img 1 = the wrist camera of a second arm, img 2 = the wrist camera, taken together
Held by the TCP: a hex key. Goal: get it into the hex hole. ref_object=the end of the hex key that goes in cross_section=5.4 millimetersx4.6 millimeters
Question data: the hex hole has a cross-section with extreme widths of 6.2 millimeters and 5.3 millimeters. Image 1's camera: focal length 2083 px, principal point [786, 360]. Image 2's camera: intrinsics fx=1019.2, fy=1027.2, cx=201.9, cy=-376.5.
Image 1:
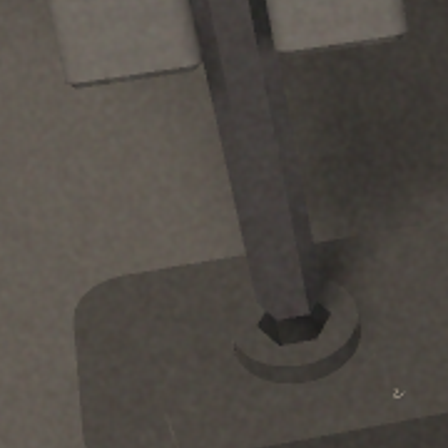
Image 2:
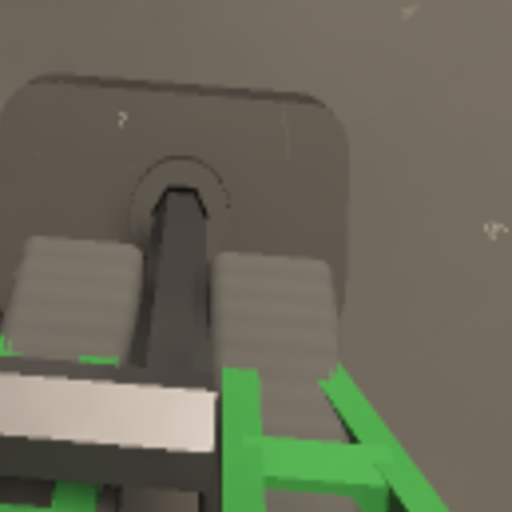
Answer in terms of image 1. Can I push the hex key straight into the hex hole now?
Yes. It's lined up and straight, so slide it straight in.
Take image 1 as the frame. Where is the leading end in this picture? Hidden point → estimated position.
[290, 299]
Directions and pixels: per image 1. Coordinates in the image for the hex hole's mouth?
[294, 319]
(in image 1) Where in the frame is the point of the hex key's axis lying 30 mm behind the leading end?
[231, 12]
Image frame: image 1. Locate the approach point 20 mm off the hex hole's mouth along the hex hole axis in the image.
[257, 141]
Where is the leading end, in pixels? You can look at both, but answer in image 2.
[179, 218]
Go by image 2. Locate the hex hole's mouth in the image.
[179, 214]
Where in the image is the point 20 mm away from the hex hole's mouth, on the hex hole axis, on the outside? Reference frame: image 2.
[175, 268]
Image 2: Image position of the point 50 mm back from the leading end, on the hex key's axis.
[164, 426]
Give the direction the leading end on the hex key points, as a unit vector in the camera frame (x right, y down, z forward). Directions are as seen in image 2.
[0.00, 0.32, 0.95]
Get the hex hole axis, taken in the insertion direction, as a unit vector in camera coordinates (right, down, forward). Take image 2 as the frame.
[0.00, 0.32, 0.95]
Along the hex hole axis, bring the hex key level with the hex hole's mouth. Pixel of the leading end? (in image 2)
[179, 212]
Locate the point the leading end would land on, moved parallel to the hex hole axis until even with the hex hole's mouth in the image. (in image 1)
[294, 321]
